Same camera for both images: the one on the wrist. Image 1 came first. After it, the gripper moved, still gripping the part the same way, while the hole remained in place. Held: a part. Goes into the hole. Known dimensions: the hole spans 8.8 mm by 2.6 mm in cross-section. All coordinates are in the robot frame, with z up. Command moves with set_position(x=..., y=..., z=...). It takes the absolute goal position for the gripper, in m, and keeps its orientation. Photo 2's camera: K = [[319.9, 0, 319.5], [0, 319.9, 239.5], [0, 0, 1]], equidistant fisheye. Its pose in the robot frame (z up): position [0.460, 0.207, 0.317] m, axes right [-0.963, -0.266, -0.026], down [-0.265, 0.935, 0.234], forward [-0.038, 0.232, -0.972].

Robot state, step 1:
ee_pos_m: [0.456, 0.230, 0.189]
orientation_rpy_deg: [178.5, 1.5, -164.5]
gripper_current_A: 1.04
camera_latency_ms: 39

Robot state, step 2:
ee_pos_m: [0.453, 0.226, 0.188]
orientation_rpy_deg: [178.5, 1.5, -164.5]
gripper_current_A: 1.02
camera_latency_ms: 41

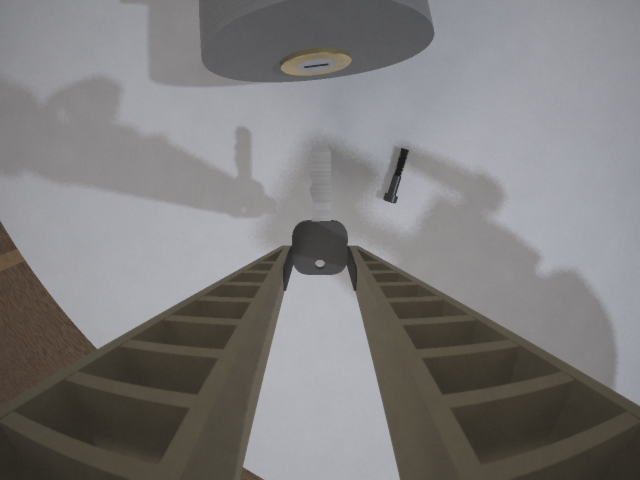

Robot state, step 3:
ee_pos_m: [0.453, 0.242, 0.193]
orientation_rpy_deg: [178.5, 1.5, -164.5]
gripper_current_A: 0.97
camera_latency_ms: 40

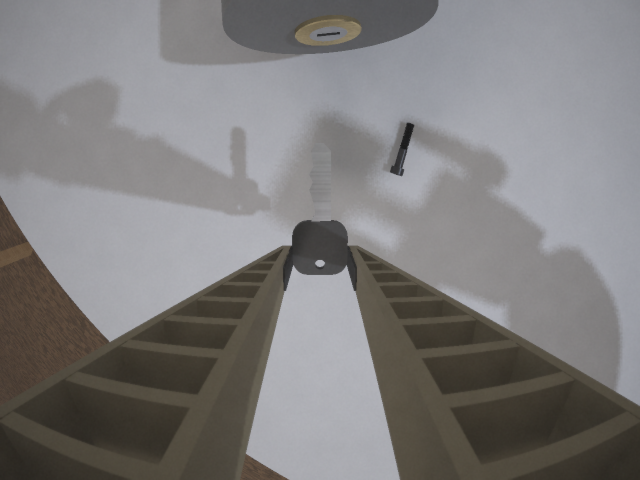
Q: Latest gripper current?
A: 0.97 A

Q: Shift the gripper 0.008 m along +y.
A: set_position(x=0.453, y=0.250, z=0.193)

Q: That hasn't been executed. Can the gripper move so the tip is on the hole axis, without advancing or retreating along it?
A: set_position(x=0.445, y=0.239, z=0.193)
